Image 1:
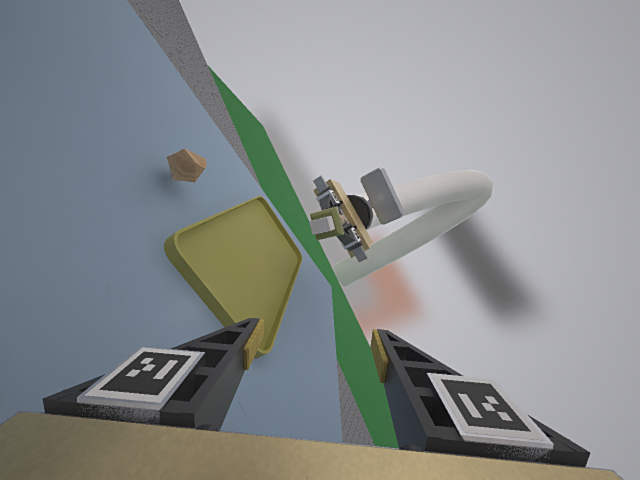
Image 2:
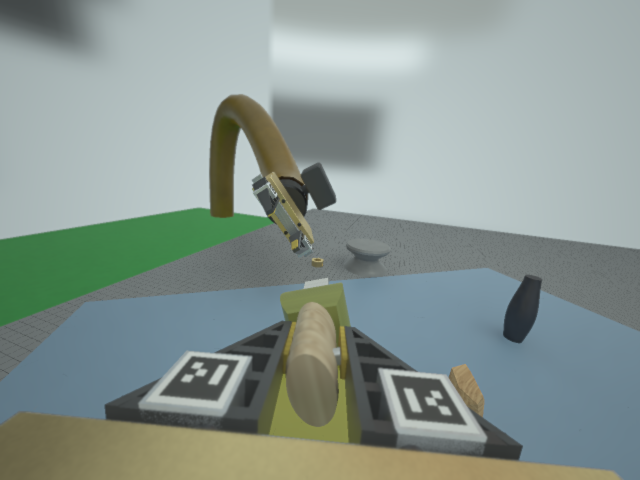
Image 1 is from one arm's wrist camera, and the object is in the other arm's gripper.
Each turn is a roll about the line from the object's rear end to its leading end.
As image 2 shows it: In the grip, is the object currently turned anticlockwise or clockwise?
Anticlockwise
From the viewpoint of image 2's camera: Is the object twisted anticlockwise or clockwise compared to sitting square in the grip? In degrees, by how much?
Anticlockwise, 16°
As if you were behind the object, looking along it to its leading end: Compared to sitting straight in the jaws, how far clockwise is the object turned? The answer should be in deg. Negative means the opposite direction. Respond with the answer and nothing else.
-16
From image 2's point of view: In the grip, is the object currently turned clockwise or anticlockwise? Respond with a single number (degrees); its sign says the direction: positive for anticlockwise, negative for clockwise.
16
